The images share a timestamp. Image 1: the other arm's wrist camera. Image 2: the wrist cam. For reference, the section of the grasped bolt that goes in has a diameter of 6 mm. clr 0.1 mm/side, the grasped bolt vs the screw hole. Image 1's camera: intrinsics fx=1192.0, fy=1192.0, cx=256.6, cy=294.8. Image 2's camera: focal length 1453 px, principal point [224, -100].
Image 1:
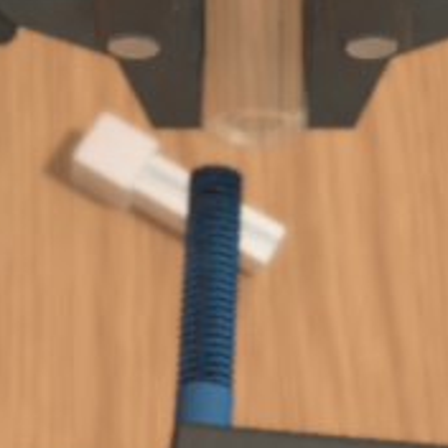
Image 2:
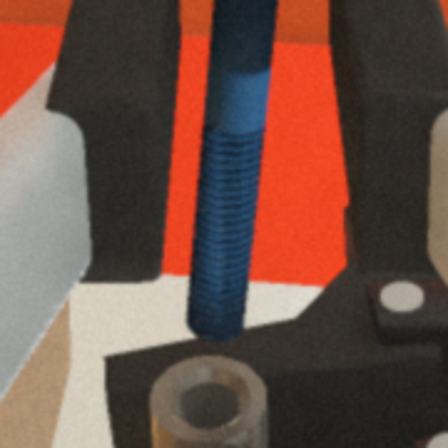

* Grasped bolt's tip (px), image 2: [214, 323]
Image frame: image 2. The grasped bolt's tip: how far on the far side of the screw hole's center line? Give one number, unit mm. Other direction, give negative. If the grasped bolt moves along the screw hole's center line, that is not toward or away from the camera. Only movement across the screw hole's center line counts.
4.1
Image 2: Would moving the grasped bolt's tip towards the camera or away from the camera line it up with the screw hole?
Towards
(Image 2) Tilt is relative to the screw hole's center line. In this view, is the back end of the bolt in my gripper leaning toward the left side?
No
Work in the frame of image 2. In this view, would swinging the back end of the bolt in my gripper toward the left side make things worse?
No
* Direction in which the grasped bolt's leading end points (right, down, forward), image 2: [-0.08, 0.92, 0.38]
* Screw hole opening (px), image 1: [254, 130]
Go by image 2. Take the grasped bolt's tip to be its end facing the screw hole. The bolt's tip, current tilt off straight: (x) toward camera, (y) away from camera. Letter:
x
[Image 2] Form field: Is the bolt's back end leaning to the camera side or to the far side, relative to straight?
The back end leans 2.8° to the far side.
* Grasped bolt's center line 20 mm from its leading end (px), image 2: [231, 149]
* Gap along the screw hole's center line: 5.6 mm
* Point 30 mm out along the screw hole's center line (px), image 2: [197, 141]
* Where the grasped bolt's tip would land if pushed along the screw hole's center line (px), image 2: [216, 367]
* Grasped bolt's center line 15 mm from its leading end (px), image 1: [208, 310]
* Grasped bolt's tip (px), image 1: [216, 175]
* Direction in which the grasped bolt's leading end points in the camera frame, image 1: [0.04, -0.93, 0.35]
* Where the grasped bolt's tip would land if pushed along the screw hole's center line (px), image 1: [216, 126]
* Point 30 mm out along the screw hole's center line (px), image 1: [255, 408]
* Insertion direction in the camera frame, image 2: [0.03, 0.90, 0.43]
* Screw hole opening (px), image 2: [208, 397]
